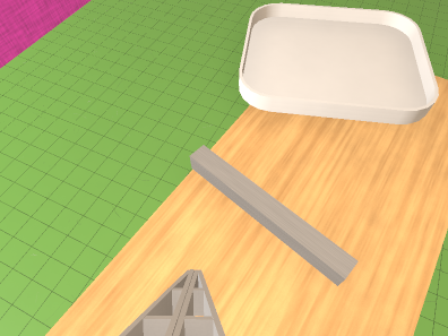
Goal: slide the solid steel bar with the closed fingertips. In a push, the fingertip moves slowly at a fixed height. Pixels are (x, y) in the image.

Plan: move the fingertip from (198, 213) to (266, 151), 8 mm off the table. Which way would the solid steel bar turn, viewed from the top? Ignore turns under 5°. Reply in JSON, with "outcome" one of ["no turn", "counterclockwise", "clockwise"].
{"outcome": "clockwise"}
